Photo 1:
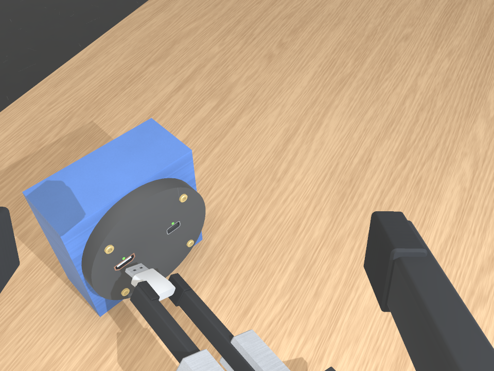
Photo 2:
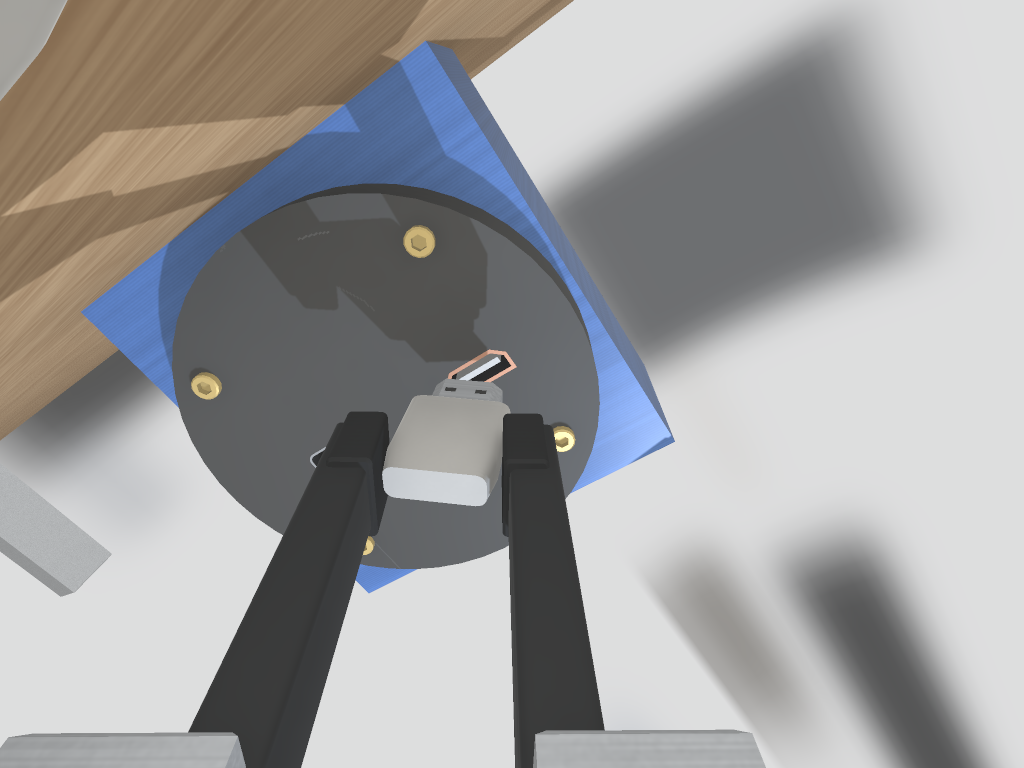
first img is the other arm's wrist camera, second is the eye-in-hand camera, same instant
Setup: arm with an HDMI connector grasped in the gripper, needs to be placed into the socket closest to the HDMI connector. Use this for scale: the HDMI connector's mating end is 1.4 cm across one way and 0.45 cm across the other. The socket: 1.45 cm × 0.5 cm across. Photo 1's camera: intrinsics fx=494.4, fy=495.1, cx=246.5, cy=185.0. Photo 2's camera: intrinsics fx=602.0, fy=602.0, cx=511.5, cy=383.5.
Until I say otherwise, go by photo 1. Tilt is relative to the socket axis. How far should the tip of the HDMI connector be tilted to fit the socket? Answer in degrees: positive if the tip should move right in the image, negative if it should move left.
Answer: +7°

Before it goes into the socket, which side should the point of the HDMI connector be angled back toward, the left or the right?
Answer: It should be angled back toward the right.

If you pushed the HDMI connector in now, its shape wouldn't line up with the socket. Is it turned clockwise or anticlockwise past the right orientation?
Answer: It's turned clockwise past it.

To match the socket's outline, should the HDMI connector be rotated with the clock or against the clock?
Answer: against

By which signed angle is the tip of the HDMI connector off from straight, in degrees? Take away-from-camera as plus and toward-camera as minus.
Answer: -2°

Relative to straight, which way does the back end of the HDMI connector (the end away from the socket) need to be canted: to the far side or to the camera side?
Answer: Camera side

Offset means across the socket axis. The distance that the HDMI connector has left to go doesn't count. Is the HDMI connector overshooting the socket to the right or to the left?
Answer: right
